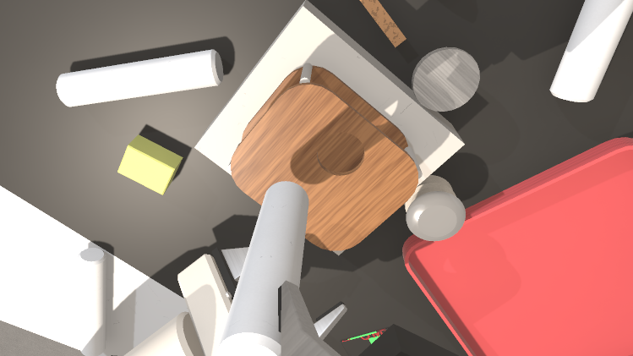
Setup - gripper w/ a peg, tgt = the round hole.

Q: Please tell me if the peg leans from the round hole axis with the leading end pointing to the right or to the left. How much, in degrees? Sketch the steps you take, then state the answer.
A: Leading end at (286, 199)
50 mm back along its center line: (275, 255)
If it were straight, that would be at (276, 259)
The difference has a component of 1.5 px to the left
At about 2.49 px/mm, that's 1.5 / 2.49 = 0.6 mm
Its tail end leans asin(0.6 / 50) = 1° that way, so its leading end points to the right
So: Right, 1 degree
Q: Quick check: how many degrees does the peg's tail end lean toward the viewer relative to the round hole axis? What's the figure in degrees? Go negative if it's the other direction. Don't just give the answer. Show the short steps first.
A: Leading end at (286, 199)
50 mm back along its center line: (275, 255)
If it were straight, that would be at (276, 259)
The difference has a component of 3.4 px toward the viewer
At about 2.04 px/mm, that's 3.4 / 2.04 = 1.7 mm
Its tail end leans asin(1.7 / 50) = 2° that way, so its leading end points away from the viewer
So: +2
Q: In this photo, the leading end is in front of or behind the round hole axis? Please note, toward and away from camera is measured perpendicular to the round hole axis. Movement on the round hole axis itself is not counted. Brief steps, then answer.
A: Leading end at (286, 199), round hole at (340, 154)
Gap along the axis ≈ 20.8 mm
Pushed straight in, it lands at (290, 181)
Its miss has a component of 29.8 px away from the viewer
Scale that way ≈ 1.74 px/mm
Offset = 29.8 / 1.74 = 17.1 mm
So: Behind
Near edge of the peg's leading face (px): (287, 183)
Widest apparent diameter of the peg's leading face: 36 px
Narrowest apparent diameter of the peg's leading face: 32 px
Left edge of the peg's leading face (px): (268, 198)
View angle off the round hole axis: 23 degrees
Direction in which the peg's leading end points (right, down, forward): [0.17, -0.43, 0.89]
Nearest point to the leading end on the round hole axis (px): (341, 171)
